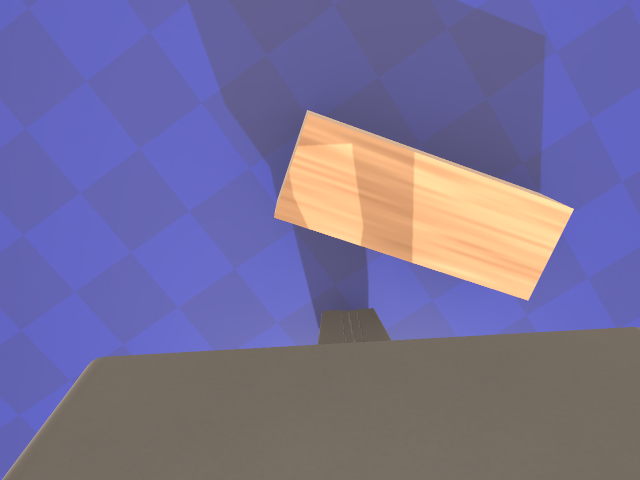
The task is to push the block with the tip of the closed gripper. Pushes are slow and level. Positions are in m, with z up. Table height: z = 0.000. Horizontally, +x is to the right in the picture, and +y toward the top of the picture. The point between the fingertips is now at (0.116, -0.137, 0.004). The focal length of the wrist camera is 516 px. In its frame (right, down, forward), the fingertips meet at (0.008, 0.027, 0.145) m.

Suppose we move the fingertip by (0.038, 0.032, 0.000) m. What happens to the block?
It slides, and turns counterclockwise by about 35° (seen from above).
